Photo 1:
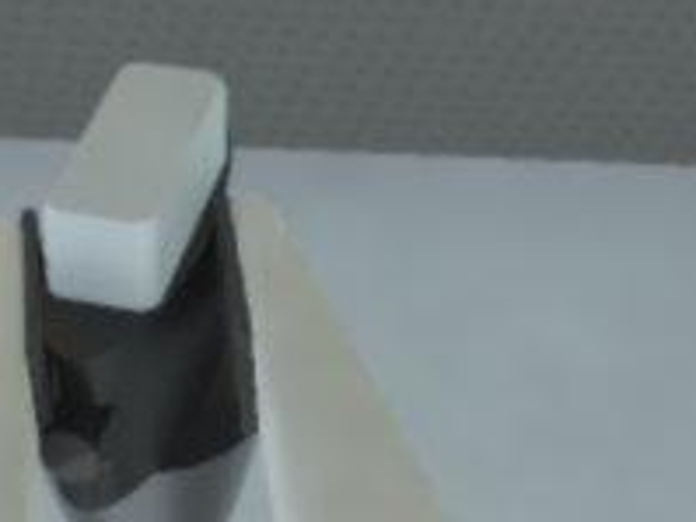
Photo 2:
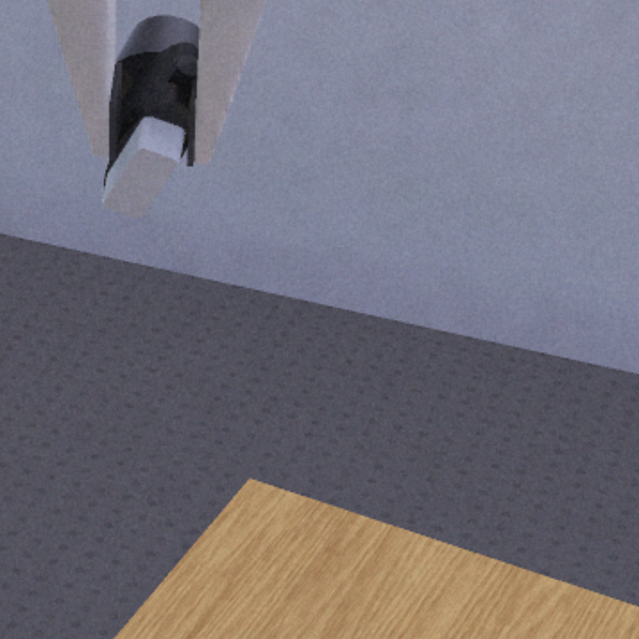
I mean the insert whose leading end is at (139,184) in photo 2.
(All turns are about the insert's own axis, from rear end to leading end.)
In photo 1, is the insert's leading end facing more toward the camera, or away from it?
toward
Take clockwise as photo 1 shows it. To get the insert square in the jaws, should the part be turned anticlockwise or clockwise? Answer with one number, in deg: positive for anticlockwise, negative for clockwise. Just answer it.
21
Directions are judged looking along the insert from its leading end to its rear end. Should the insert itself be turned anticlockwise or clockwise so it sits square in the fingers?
anticlockwise
